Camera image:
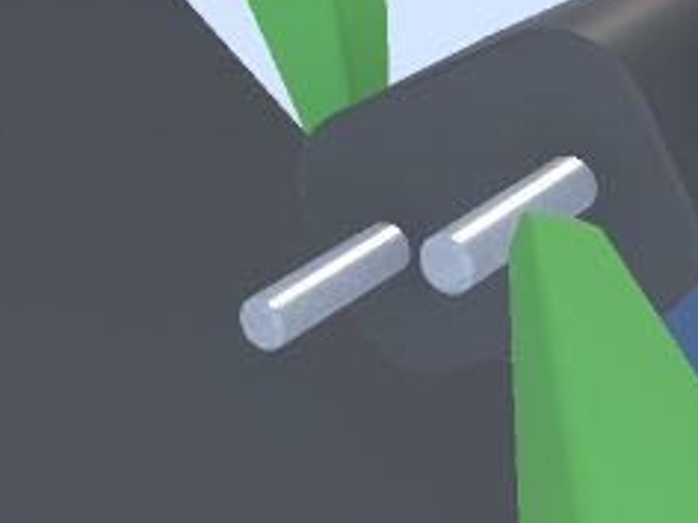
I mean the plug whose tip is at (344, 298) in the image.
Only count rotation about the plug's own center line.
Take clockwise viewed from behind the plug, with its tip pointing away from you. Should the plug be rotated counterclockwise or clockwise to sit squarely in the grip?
Counterclockwise

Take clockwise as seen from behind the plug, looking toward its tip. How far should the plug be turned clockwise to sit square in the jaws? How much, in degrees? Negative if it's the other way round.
-24
